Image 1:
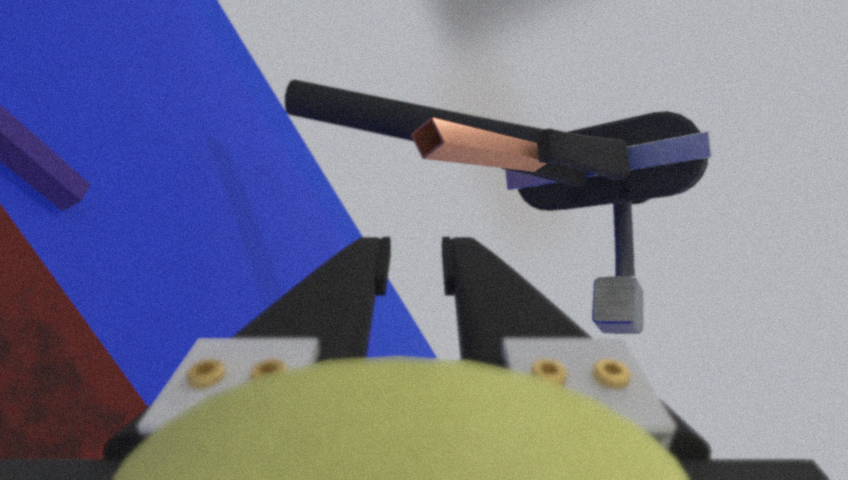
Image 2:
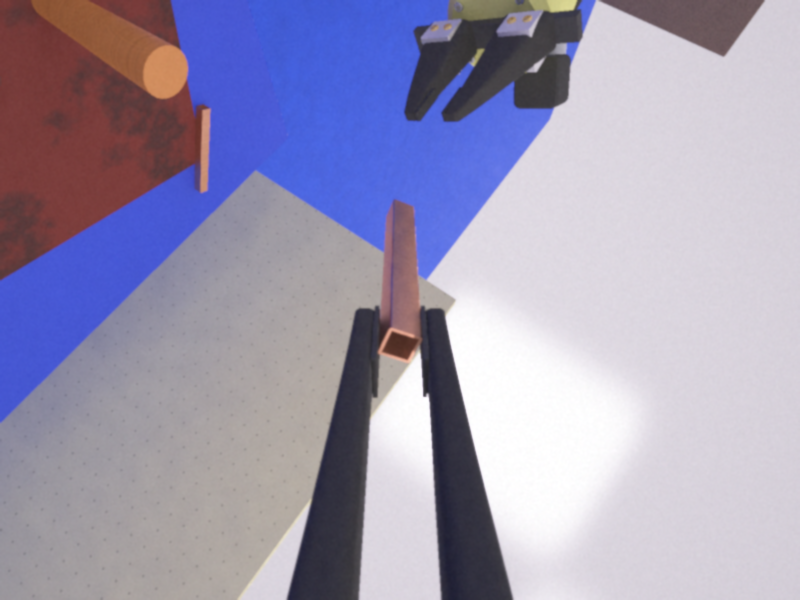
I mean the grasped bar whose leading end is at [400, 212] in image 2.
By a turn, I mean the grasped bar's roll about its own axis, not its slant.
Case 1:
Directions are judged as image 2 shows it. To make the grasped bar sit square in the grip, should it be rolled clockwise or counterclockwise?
counterclockwise
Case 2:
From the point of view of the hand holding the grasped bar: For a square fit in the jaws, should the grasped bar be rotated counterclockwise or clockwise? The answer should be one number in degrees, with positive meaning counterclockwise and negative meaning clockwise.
+22.2
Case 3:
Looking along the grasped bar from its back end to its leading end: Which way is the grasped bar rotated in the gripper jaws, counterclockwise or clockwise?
clockwise
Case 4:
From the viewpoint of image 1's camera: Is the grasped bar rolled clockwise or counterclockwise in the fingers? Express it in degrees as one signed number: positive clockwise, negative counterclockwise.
-22.2
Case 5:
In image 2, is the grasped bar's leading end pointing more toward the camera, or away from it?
away
